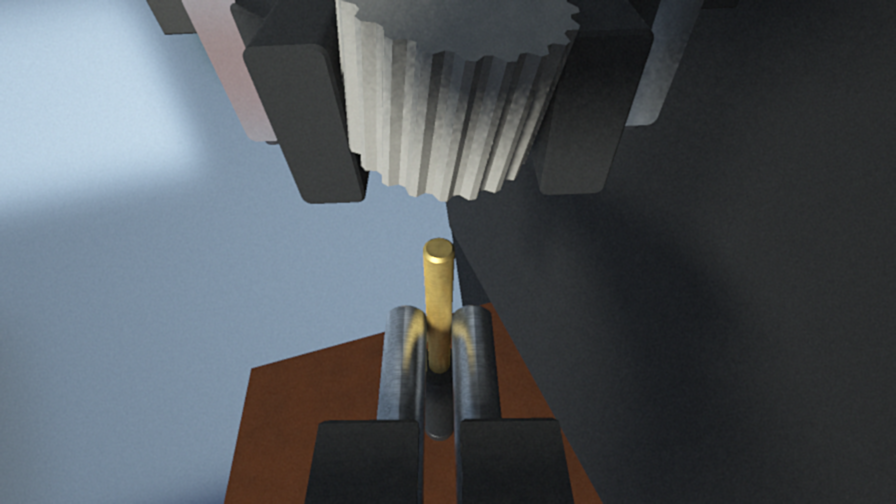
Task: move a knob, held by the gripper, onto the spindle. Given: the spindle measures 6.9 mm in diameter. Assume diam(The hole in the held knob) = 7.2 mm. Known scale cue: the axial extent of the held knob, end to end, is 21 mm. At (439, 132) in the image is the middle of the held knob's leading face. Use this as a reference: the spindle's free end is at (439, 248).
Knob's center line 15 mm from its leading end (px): (453, 38)
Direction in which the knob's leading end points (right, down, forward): [-0.14, 0.55, 0.82]
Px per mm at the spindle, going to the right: 4.7
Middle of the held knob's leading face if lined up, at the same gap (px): (438, 132)
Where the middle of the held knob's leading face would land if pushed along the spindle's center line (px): (439, 247)
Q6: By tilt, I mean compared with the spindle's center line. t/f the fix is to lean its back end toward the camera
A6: false
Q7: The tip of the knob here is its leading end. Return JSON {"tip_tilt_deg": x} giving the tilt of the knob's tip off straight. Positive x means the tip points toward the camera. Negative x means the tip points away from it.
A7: {"tip_tilt_deg": -4}
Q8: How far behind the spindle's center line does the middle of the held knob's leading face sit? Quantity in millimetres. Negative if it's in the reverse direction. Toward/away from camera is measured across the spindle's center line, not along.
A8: 0.1
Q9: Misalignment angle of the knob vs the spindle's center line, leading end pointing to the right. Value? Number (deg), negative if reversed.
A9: -7
